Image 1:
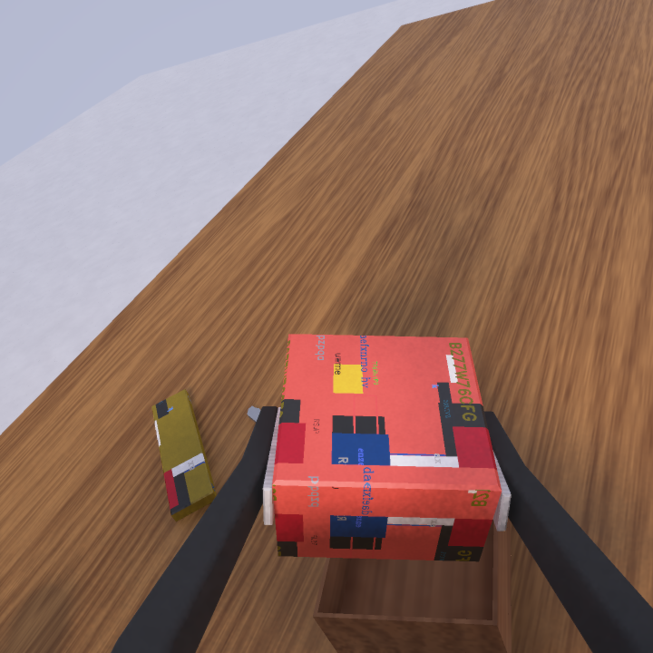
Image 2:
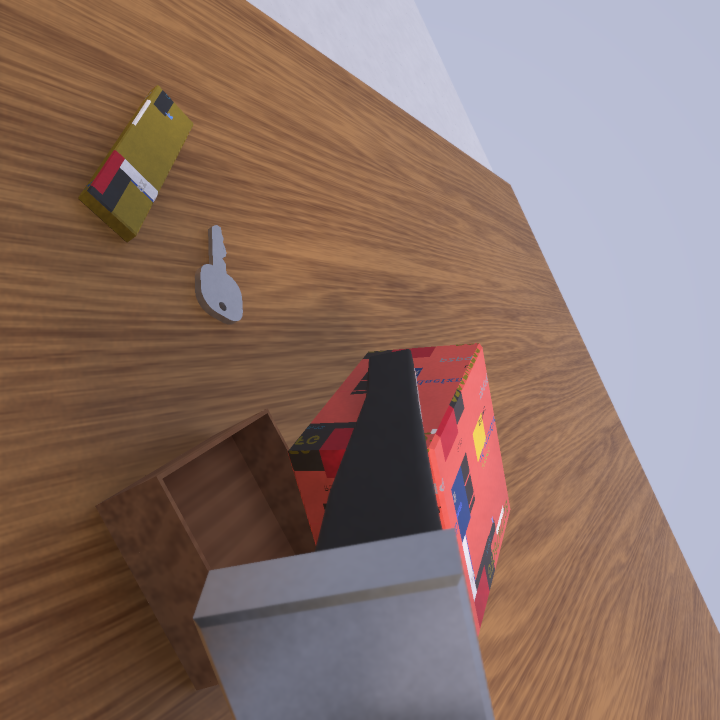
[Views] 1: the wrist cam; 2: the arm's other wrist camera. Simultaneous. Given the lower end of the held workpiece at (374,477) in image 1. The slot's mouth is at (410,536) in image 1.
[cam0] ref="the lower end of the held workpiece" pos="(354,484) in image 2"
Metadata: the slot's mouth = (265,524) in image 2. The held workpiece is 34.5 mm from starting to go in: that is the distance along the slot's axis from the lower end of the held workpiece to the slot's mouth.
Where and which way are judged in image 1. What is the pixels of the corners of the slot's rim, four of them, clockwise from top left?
(349,473), (494,466), (492,620), (317,612)
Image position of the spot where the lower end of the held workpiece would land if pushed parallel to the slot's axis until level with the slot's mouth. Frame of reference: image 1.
(404,542)
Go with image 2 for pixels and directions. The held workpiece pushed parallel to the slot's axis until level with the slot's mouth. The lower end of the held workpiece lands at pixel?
(259,522)
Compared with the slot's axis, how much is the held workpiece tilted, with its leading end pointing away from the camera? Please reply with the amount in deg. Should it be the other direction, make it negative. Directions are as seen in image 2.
-5
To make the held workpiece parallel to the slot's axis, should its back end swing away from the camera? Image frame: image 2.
No
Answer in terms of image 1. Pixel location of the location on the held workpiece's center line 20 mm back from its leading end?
(378,434)
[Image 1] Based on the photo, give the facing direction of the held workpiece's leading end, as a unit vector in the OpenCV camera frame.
[-0.01, 0.76, 0.65]
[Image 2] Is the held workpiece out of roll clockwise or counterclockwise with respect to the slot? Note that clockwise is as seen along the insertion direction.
Counterclockwise
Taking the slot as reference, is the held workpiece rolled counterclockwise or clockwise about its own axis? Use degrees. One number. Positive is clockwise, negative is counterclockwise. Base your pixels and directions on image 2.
-11
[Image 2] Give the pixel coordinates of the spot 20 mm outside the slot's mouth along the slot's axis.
(318,502)
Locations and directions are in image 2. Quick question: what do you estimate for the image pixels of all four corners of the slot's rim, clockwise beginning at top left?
(162,478), (267,413), (345,559), (263,664)
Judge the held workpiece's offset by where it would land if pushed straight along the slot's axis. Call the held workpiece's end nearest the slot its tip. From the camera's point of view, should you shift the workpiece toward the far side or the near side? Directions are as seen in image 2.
The far side
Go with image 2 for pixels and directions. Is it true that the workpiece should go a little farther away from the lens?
Yes
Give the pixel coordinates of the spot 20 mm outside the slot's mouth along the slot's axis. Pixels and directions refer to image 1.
(394,499)
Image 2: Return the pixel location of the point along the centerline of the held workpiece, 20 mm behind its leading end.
(425,484)
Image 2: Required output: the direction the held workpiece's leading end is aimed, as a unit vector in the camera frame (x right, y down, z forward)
[-0.92, 0.07, 0.40]
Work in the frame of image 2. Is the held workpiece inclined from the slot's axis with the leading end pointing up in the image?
Yes
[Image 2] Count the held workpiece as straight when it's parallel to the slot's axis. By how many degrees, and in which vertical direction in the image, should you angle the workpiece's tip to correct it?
20° down
